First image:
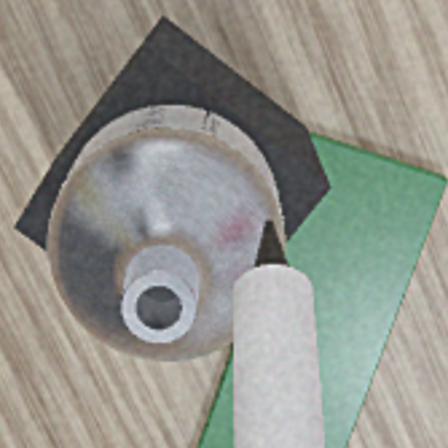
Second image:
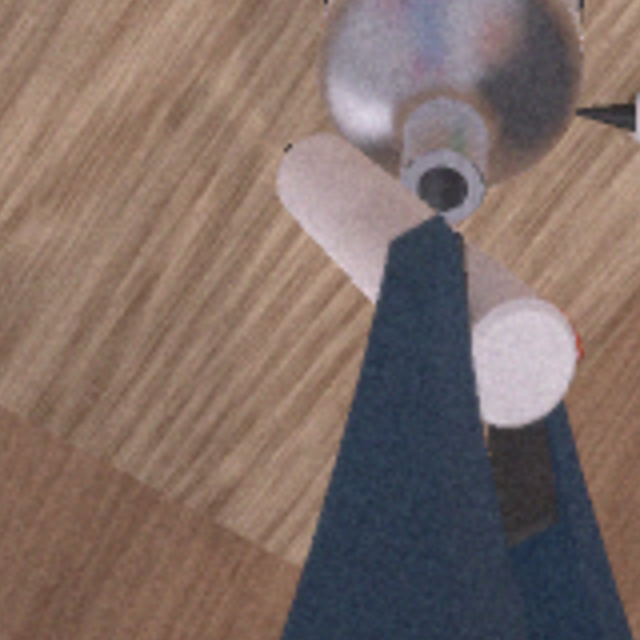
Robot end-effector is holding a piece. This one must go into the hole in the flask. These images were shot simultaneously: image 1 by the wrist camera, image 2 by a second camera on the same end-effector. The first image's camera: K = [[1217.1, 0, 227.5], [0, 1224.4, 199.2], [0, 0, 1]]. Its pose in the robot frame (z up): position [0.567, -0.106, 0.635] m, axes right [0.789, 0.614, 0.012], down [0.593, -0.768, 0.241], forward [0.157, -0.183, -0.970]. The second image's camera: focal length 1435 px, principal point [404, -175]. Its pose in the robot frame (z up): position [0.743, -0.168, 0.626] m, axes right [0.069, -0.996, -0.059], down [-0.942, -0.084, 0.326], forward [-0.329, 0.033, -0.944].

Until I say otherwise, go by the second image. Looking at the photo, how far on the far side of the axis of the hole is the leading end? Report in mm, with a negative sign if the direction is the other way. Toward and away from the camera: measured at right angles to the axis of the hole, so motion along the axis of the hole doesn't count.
-4

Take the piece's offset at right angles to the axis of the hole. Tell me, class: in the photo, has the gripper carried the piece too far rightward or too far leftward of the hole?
It has carried it too far leftward.

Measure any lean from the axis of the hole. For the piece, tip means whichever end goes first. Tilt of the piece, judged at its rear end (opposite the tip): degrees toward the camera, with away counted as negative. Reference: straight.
20°

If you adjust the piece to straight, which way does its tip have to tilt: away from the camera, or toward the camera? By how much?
Toward the camera, 20 degrees

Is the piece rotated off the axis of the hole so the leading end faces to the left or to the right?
left

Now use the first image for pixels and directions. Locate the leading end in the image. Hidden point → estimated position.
[269, 222]

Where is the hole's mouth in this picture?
[158, 308]

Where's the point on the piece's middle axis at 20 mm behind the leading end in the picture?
[272, 303]

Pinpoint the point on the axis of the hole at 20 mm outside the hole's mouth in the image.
[153, 346]

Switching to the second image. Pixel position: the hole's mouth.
[442, 188]

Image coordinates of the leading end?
[289, 149]

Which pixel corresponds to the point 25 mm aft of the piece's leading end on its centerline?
[334, 191]

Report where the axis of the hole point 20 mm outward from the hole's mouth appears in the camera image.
[438, 261]

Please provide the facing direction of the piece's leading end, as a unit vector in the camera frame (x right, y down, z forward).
[-0.35, -0.04, 0.94]

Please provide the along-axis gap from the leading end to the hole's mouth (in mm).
2 mm

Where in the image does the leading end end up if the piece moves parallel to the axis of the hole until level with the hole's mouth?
[290, 144]

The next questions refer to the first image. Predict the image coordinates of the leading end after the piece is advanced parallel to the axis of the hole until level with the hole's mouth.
[268, 220]
